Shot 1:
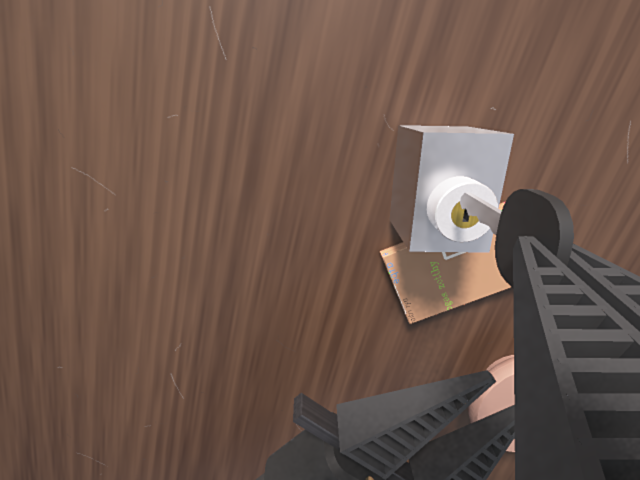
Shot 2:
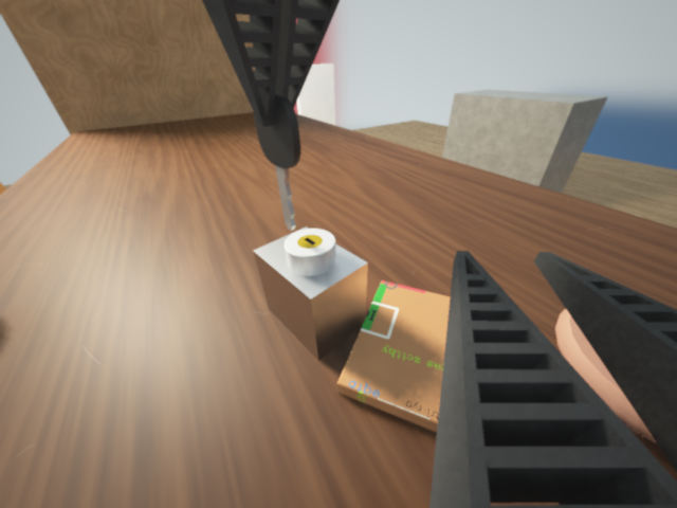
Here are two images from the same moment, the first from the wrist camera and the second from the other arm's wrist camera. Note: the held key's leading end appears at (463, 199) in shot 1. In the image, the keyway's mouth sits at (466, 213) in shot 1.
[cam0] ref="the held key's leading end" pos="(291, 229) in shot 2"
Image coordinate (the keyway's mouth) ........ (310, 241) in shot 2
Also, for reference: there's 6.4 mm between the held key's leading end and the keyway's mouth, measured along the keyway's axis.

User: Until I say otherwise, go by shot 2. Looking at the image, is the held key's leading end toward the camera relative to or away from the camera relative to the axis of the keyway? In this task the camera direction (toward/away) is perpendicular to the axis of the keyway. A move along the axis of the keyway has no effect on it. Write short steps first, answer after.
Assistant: Shot 2: leading end at (291, 229), keyway at (310, 241)
Shot 1: leading end at (463, 199), keyway at (466, 213)
Let g be the gap along the axis, d the offset away from shot 2's camera, and s the offset to the right in shot 2
s ≈ -8.5 mm
In shot 2 it looks 7.1 mm out along the axis: 0.84 g + 0.54 d + 0.02 s = 7.1
In shot 1 it looks -3.4 mm across the axis (down is positive): -1.0 d - 0.02 s = -3.4
Solving: g = 6.4 mm, d = 3.6 mm
So: Away
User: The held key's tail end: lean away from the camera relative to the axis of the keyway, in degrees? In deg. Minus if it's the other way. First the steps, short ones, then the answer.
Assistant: If it were straight, the held key would be seen about 60° from end-on
It's seen about 60° from end-on
Its tail end leans 60 - 60 = 0°
So: 0
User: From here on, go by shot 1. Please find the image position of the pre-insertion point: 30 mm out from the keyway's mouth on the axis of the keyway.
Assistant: (502, 239)
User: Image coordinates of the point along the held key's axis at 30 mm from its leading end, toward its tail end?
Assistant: (500, 224)
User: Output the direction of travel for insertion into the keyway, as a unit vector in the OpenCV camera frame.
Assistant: [-0.01, -0.36, 0.93]
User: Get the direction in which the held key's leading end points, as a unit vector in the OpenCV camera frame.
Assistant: [-0.01, -0.36, 0.93]
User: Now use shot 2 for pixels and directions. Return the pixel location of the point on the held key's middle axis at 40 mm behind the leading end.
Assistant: (278, 146)
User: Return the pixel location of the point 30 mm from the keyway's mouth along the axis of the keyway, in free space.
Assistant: (303, 184)
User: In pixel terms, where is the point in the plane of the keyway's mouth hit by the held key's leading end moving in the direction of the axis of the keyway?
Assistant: (293, 239)
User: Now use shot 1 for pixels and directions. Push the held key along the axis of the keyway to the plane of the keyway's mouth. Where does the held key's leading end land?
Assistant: (457, 195)
